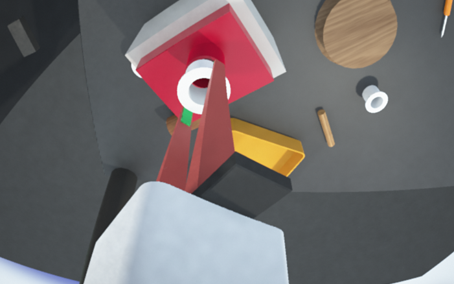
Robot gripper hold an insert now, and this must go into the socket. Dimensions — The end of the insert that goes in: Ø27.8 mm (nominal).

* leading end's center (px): (202, 75)
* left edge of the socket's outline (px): (187, 71)
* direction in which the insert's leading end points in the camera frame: [-0.09, -0.51, 0.86]
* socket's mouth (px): (205, 73)
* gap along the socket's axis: 9.8 mm
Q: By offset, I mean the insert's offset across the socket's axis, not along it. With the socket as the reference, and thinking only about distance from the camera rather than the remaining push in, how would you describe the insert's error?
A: Closer to the camera than the target
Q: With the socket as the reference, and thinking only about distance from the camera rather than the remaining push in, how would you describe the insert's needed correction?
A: Further from the camera
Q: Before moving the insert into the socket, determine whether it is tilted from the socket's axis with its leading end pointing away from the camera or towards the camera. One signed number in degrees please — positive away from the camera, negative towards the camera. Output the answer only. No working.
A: 5
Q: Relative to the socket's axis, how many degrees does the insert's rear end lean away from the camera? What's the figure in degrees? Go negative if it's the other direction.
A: -5
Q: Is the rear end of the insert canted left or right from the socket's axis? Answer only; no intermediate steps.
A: right
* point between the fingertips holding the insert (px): (203, 82)
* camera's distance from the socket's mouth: 24.0 cm
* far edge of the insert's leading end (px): (201, 91)
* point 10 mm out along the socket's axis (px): (204, 80)
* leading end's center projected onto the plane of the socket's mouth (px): (203, 69)
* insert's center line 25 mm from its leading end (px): (203, 91)
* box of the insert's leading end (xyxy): [185, 59, 220, 91]
